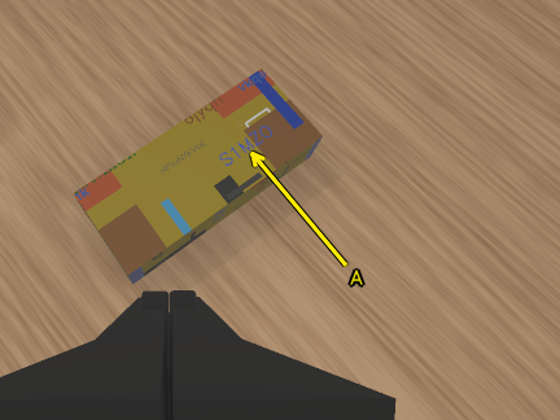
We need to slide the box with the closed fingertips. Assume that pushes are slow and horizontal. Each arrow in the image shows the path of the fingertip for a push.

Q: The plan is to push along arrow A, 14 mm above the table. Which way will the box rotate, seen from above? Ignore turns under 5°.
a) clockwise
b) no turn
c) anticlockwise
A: c
